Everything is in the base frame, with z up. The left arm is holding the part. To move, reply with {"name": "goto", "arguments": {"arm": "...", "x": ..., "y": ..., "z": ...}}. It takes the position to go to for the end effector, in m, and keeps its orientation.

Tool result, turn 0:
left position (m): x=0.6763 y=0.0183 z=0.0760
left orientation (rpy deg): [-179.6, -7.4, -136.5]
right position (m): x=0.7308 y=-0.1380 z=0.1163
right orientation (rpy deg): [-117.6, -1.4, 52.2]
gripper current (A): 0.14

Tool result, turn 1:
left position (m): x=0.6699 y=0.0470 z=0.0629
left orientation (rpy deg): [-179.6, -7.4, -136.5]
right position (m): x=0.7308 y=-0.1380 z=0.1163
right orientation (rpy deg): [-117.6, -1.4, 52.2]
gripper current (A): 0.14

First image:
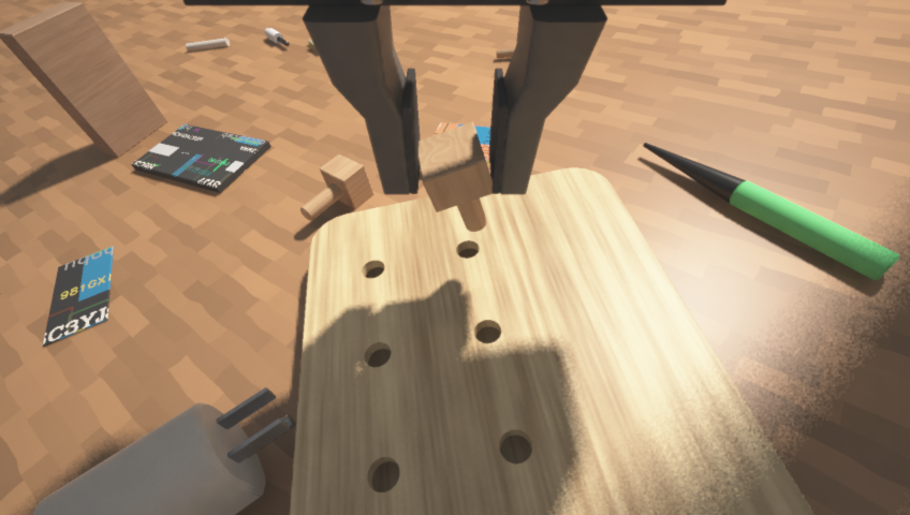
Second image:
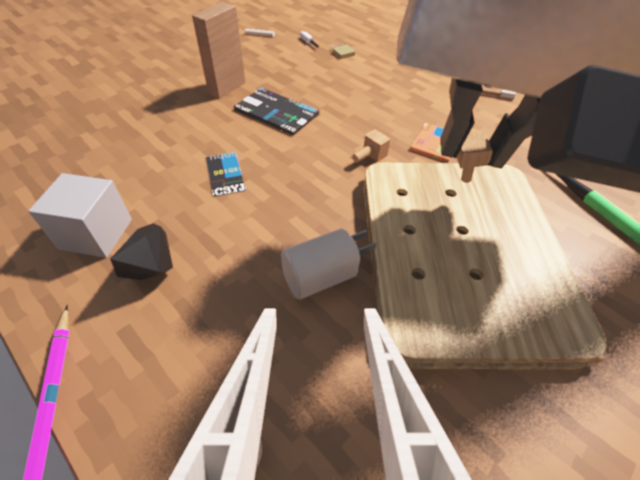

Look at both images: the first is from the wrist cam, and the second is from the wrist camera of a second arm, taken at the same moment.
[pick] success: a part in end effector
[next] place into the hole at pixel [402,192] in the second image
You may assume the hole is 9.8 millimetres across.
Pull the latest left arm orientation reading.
[-179.6, -7.4, -136.5]

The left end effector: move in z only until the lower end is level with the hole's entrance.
{"name": "goto", "arguments": {"arm": "left", "x": 0.6699, "y": 0.0470, "z": 0.0423}}

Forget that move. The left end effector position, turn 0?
x=0.6763 y=0.0183 z=0.0760

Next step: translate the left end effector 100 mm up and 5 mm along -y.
{"name": "goto", "arguments": {"arm": "left", "x": 0.6699, "y": 0.0420, "z": 0.1629}}
